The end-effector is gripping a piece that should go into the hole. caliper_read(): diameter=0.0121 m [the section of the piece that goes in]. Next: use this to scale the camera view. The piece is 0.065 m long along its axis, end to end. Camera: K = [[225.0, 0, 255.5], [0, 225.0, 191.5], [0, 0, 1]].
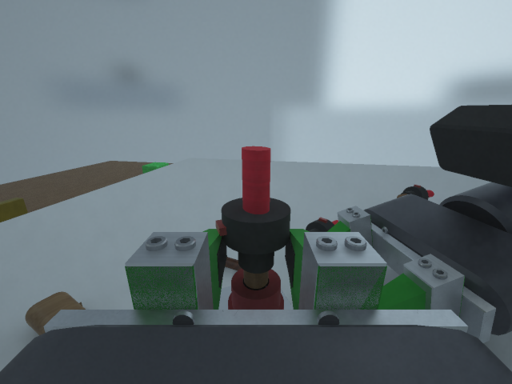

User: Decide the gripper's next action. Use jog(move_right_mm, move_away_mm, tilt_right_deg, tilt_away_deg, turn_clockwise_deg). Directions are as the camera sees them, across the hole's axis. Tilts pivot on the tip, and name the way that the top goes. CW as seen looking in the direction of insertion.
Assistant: jog(0.0, 0.0, 0, 0, 0)
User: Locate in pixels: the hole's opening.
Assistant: (256, 280)
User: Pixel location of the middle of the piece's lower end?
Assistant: (256, 280)
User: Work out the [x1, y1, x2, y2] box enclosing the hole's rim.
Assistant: [243, 272, 268, 290]
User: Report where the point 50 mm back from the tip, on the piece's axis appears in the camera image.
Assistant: (256, 184)
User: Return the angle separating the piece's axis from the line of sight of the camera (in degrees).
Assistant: 51°
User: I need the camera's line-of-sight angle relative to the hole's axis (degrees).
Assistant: 50°
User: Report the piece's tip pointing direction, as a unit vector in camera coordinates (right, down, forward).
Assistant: [0.00, 0.95, 0.31]
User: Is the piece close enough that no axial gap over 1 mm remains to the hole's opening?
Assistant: yes
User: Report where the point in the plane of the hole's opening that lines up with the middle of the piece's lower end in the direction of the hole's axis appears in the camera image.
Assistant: (256, 280)
